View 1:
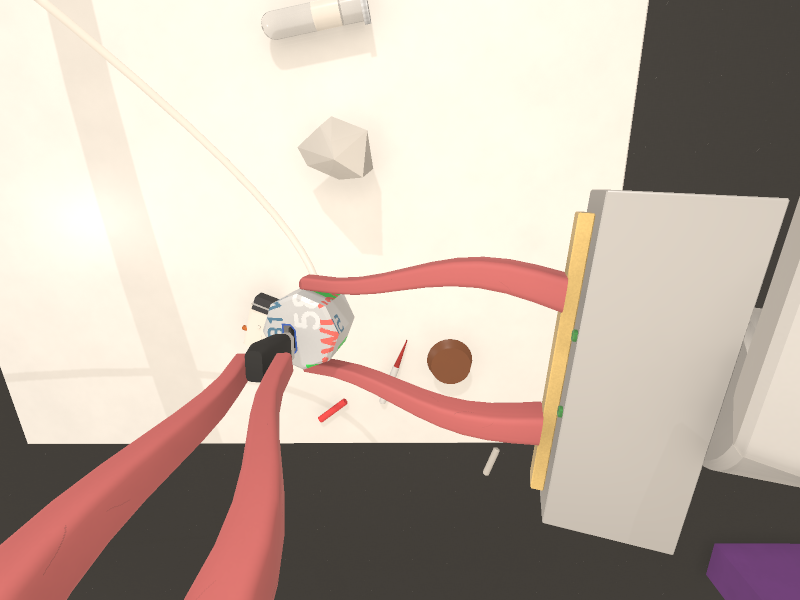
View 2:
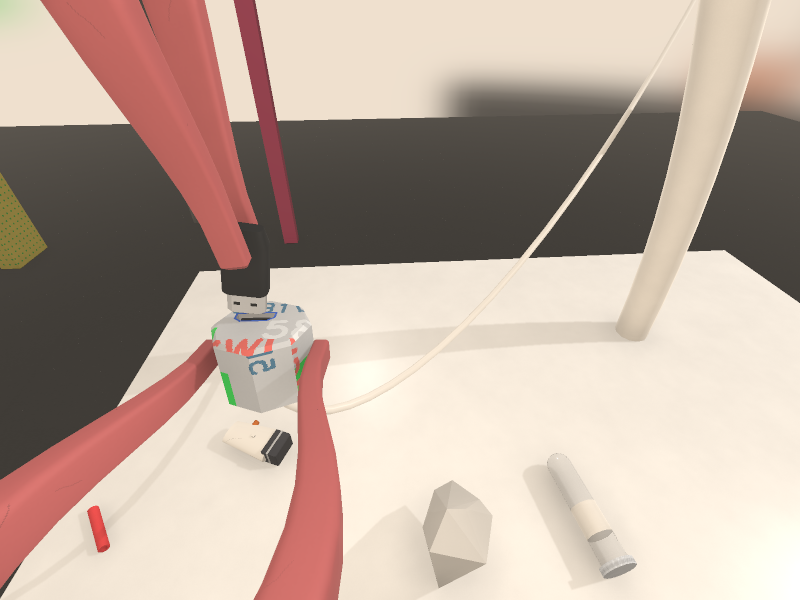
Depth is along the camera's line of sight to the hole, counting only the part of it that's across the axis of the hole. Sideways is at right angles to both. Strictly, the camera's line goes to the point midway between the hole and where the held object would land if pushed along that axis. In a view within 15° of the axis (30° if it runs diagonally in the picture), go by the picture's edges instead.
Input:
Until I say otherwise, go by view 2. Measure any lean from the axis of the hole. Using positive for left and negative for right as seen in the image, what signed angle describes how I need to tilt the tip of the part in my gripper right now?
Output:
-8°
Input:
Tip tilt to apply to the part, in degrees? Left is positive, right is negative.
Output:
-8°
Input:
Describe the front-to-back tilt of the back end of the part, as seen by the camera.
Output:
Leaning toward the camera
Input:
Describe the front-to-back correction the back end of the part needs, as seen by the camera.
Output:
Leaning away from the camera
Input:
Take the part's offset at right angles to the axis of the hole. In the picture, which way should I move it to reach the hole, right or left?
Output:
right
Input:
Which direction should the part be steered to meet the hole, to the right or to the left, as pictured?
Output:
It should be steered to the right.
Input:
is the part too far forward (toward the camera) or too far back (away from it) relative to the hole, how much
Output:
too far forward, 1 mm
